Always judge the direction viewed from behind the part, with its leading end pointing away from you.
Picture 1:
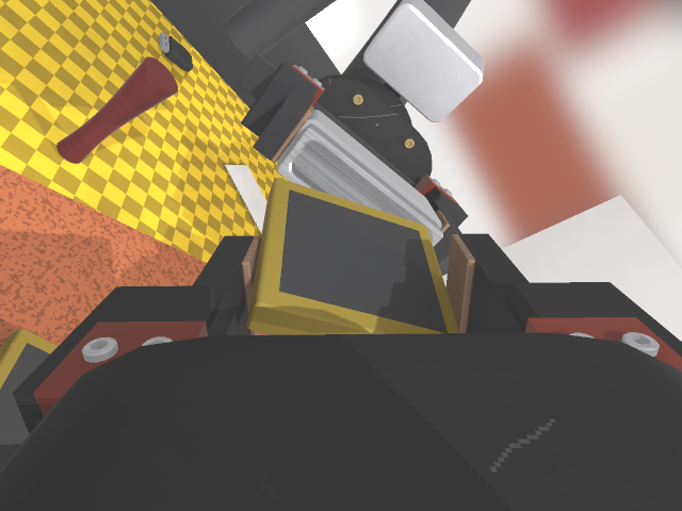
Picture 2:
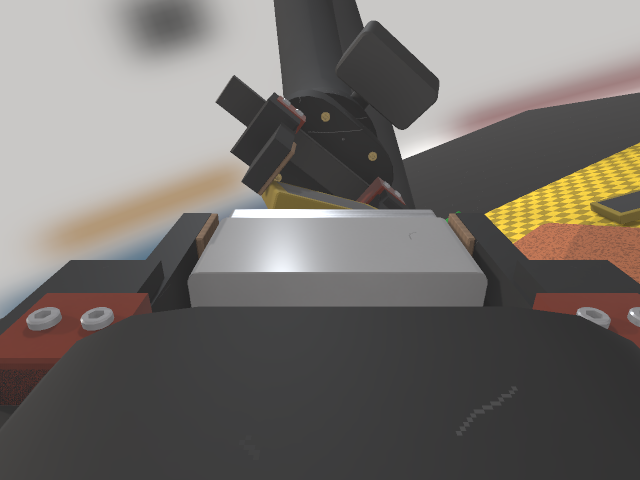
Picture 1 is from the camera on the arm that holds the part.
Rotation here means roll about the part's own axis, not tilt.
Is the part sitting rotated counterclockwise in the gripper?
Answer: No
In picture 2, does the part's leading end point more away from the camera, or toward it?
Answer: Toward
